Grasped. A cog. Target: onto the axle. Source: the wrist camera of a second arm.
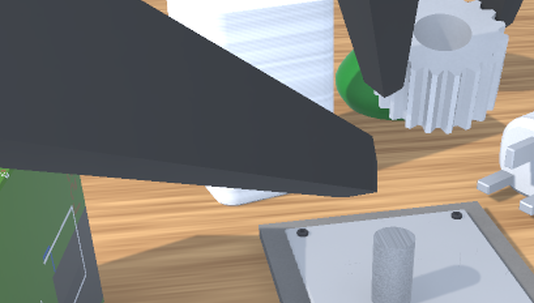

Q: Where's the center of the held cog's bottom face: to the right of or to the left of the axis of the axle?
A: right
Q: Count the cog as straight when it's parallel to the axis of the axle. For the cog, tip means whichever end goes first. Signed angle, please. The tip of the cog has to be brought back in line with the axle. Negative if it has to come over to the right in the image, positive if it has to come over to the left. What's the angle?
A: -2°
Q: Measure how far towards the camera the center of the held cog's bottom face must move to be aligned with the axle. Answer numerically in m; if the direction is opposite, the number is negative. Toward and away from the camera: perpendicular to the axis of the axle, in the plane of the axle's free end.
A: -0.0084
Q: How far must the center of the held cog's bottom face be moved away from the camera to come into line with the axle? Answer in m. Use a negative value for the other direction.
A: +0.0084
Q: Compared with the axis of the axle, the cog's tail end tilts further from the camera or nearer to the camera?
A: nearer
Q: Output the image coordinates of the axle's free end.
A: (394, 237)
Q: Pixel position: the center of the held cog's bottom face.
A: (435, 90)
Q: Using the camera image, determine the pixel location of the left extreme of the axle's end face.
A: (373, 236)
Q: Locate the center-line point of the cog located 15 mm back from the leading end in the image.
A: (441, 43)
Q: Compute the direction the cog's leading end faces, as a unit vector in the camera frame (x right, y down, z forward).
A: [-0.02, 0.56, 0.83]
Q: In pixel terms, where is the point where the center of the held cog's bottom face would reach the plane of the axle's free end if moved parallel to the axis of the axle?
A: (422, 253)
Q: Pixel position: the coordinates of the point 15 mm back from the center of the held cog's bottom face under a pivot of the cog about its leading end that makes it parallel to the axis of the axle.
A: (439, 33)
